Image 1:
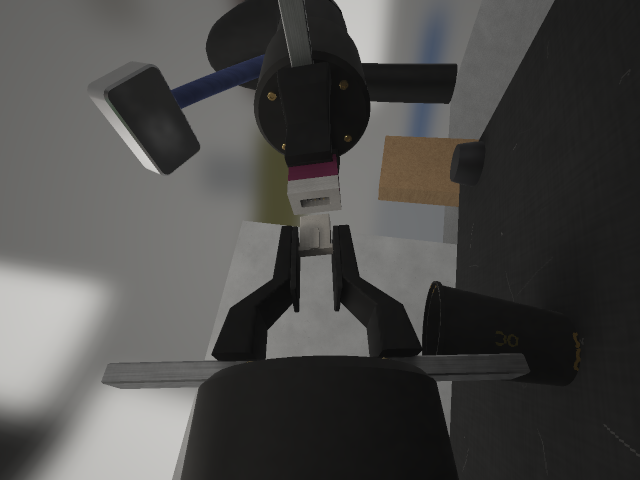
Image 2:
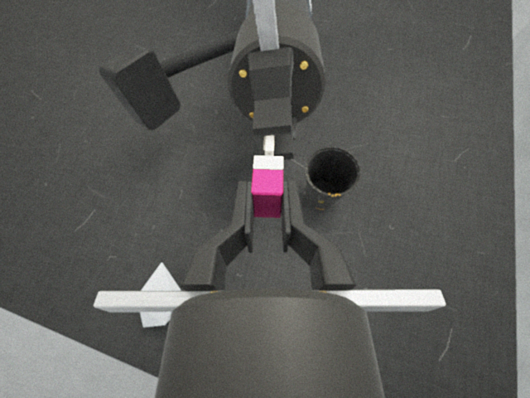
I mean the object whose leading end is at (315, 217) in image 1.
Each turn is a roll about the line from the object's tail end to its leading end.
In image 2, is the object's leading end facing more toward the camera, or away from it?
toward
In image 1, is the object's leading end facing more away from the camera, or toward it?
away
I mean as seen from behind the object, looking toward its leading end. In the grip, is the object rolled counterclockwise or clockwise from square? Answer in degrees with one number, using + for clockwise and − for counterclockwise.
-8
